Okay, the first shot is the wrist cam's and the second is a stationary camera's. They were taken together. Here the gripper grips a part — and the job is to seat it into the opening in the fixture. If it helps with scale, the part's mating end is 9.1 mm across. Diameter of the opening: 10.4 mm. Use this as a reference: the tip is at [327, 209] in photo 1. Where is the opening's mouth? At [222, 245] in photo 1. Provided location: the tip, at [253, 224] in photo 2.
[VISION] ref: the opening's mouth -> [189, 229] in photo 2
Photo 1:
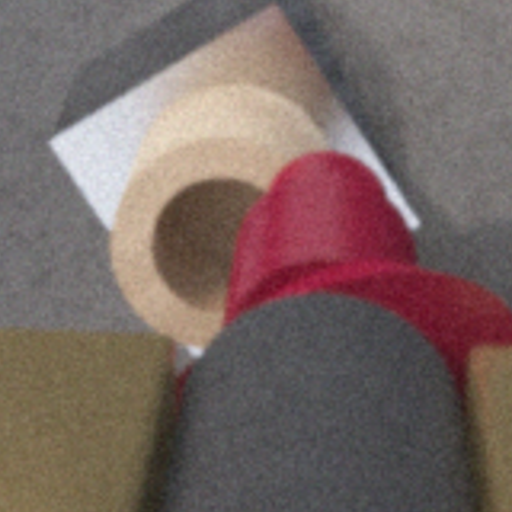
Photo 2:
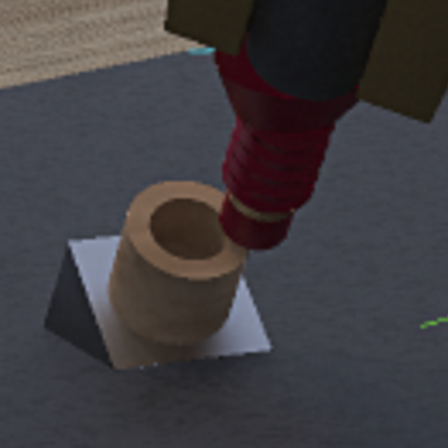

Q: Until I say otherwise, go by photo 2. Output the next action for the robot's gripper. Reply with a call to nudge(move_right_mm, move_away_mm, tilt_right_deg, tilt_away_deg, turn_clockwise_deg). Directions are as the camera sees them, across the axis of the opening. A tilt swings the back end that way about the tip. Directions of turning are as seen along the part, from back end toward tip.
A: nudge(-7.7, -3.0, 0, 0, 0)
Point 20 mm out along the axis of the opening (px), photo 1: [199, 367]
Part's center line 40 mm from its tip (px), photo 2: [319, 13]
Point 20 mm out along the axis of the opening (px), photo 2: [219, 125]
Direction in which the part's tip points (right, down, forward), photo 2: [-0.23, 0.67, 0.71]
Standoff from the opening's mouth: 1.0 mm
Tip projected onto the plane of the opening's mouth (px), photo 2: [251, 230]
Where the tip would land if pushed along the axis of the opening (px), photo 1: [327, 204]
